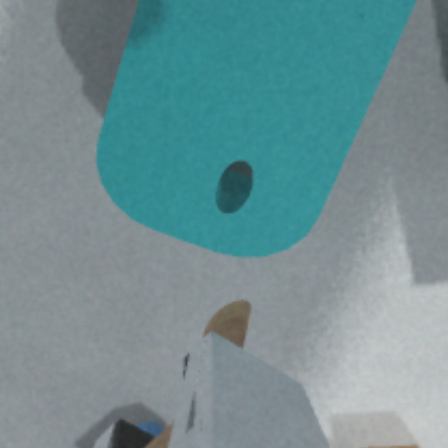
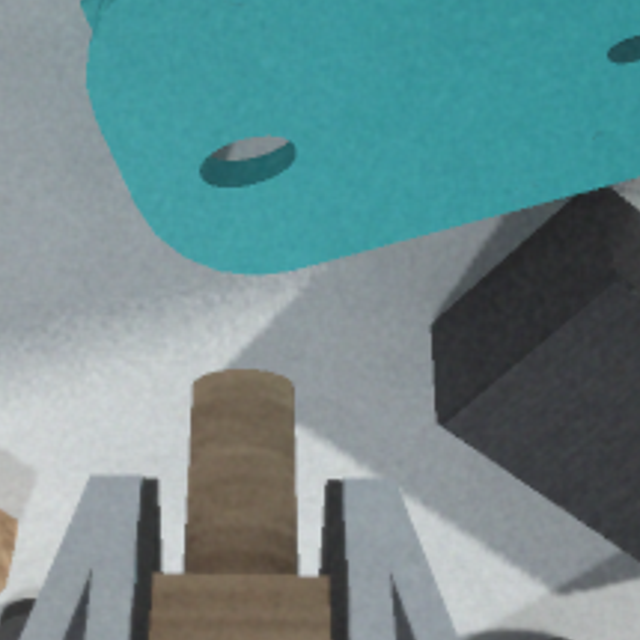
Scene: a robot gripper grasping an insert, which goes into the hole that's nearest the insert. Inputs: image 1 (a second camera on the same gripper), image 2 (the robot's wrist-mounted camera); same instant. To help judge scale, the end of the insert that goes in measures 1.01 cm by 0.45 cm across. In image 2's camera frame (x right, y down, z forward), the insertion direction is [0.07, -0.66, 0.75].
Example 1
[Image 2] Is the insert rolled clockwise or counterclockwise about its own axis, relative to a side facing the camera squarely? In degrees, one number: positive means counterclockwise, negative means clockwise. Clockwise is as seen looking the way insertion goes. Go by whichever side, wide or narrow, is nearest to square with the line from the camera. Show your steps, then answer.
Across its leading end, its midline runs from (193, 386) to (292, 387)
Square to the camera, that would run from (193, 386) to (292, 387)
So it's rolled about 0°
Answer: 0
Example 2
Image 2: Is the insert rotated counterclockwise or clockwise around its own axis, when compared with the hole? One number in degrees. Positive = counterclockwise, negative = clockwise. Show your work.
Across its leading end, its midline runs from (193, 386) to (292, 387)
Matched to the hole, that would run from (196, 400) to (290, 373)
So it's rolled about 20° clockwise
Answer: -20
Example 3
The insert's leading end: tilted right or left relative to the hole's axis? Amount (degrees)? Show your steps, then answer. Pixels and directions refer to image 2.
Leading end at (243, 387)
30 mm back along its center line: (240, 601)
If it were straight, that would be at (225, 605)
The difference has a component of 14.2 px right
At about 11.65 px/mm, that's 14.2 / 11.65 = 1.2 mm
Its back end leans asin(1.2 / 30) = 2° that way, so its leading end points left
Answer: left, 2°
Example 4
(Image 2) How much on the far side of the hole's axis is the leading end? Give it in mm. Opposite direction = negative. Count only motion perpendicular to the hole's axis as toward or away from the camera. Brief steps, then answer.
Image 2: leading end at (243, 387), hole at (247, 162)
Image 1: leading end at (227, 321), hole at (234, 187)
Let g be the gap along the axis, d the offset away from image 2's camera, and s the offset to the right in image 2
s ≈ 1.5 mm
In image 2 it looks 21.9 mm out along the axis: 0.52 g + 0.86 d - 0.01 s = 21.9
In image 1 it looks 4.3 mm across the axis (right is positive): 0.87 d + 0.48 s = 4.3
Solving: g = 35.3 mm, d = 4.1 mm
Answer: 4.1
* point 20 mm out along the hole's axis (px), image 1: (216, 252)
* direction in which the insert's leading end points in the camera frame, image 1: [0.12, -0.55, 0.83]
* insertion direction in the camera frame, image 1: [0.14, -0.58, 0.80]
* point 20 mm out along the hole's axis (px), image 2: (238, 262)
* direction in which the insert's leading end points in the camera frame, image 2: [0.03, -0.65, 0.76]
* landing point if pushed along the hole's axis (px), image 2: (258, 194)
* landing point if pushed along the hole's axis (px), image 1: (257, 197)
